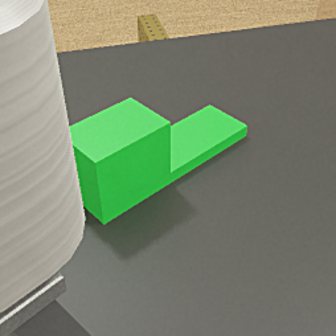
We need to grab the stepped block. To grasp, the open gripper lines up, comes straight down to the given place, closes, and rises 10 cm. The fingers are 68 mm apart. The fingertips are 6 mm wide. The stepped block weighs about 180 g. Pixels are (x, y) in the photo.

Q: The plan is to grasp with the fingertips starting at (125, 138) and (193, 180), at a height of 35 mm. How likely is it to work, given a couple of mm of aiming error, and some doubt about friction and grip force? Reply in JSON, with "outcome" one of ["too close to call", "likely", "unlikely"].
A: {"outcome": "unlikely"}
